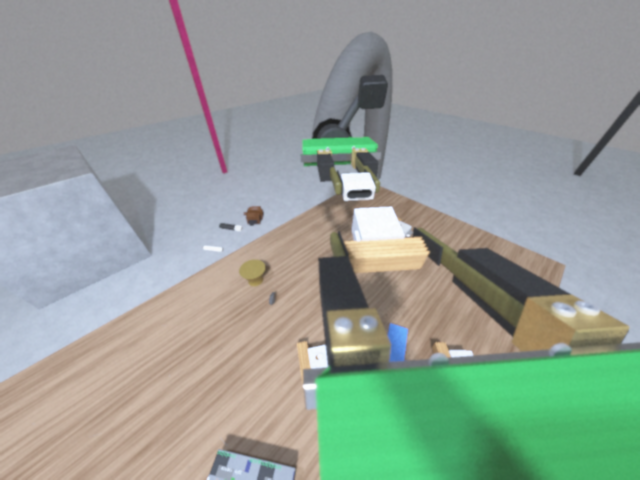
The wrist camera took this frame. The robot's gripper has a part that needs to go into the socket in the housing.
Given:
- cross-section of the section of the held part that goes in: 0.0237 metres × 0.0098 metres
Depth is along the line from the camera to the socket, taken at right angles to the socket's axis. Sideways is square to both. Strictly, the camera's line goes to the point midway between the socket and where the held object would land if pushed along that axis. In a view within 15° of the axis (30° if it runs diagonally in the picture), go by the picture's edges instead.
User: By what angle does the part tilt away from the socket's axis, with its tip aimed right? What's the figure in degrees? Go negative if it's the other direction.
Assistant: 0
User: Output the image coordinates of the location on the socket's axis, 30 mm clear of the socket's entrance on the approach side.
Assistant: [366, 215]
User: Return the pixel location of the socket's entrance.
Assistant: [359, 194]
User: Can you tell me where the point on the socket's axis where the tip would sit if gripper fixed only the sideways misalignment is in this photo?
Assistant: [365, 213]
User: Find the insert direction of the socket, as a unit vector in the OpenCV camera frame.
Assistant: [-0.07, -0.73, 0.68]
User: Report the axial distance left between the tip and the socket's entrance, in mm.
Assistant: 27
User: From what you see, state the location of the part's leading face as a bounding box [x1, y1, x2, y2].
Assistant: [356, 208, 380, 216]
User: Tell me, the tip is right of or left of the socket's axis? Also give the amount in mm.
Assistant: 2 mm right
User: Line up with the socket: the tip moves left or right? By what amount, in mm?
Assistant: 2 mm left
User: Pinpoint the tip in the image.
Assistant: [368, 212]
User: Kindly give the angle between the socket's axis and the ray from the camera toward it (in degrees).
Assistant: 38
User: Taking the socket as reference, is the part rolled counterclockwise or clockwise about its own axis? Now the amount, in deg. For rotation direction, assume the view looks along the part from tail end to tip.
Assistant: 0°
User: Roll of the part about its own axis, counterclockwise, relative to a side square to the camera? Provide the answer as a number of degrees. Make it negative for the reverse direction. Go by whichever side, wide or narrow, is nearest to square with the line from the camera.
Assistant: -22
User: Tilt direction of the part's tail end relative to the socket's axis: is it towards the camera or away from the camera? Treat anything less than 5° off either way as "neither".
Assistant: neither
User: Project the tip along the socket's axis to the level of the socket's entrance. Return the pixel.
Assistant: [362, 193]
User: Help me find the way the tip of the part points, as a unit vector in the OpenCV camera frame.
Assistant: [-0.07, -0.73, 0.68]
